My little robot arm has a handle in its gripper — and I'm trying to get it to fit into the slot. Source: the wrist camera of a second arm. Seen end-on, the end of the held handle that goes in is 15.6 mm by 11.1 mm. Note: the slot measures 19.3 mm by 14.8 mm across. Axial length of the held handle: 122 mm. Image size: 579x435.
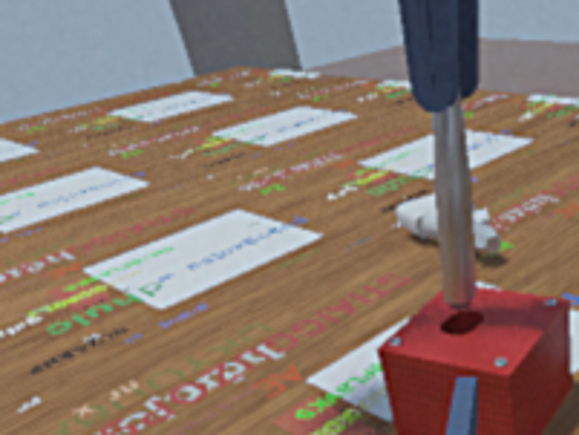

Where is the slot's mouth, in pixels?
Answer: [462, 322]
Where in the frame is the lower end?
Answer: [461, 304]
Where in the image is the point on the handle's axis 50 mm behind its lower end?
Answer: [452, 173]
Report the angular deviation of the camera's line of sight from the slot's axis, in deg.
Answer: 61 degrees
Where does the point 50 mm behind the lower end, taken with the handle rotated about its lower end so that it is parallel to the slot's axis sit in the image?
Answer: [442, 173]
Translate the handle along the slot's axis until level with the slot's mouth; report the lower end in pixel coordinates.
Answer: [463, 317]
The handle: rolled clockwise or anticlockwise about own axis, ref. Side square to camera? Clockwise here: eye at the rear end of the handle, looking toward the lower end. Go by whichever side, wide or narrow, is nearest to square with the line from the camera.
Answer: Clockwise
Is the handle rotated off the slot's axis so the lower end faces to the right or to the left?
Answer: Left
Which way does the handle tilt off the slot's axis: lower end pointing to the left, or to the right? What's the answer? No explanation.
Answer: Left
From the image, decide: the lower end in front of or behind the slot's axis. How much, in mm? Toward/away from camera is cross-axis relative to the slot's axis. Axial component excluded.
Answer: Hard to tell from this view: probably between 1.0 mm in front and 9.0 mm behind. A closer look or another angle would help.
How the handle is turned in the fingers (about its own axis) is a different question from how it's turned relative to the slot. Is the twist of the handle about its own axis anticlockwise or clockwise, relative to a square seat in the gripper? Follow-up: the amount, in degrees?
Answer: Unclear from this view: somewhere between 4 degrees clockwise and 29 degrees anticlockwise. I'd look again from closer, or from another side.
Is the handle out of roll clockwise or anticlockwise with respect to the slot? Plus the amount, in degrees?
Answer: Can't tell exactly from this view: somewhere between 2 degrees clockwise and 31 degrees anticlockwise. A closer look or another angle would help.
